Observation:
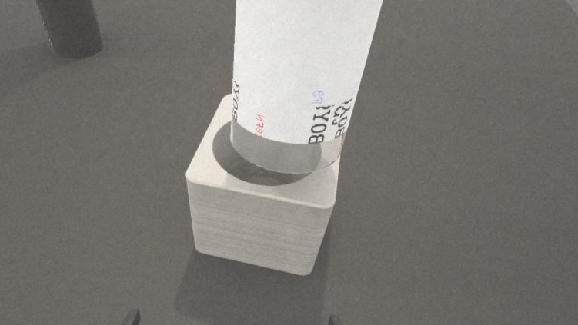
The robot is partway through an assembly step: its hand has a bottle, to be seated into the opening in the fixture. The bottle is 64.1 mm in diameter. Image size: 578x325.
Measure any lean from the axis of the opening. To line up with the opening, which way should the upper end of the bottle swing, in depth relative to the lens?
Toward the lens
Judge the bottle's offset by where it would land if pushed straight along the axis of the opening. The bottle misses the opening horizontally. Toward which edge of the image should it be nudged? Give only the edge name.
left
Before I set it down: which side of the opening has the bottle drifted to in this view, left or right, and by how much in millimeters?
Right, 10.8 millimeters
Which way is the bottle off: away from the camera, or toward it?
toward
